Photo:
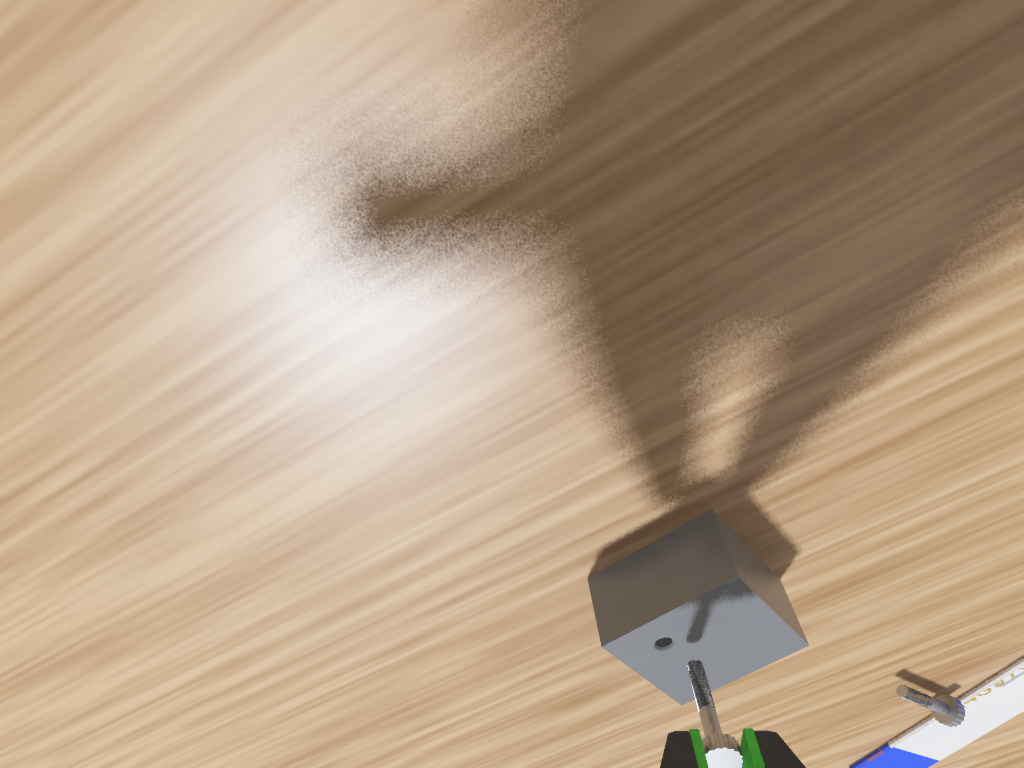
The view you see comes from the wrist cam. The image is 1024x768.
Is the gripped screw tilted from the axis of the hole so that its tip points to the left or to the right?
Right
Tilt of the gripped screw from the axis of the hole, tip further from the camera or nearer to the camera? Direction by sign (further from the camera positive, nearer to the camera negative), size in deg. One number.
+12
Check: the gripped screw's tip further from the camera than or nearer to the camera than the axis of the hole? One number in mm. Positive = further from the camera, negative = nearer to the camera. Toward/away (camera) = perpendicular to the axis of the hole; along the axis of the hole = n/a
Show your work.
Tip at (694, 664), hole at (664, 644)
Gap along the axis ≈ 3.9 mm
Pushed straight in, it lands at (689, 646)
Its miss has a component of 8.1 px further from the camera
Scale that way ≈ 3.02 px/mm
Offset = 8.1 / 3.02 = 2.7 mm
Final answer: +2.7
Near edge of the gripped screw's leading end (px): (693, 658)
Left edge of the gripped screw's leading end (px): (686, 666)
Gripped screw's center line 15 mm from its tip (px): (713, 733)
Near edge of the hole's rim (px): (662, 639)
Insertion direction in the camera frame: [-0.09, -0.62, 0.78]
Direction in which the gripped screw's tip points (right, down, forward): [0.00, -0.46, 0.89]
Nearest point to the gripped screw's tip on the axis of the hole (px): (669, 662)
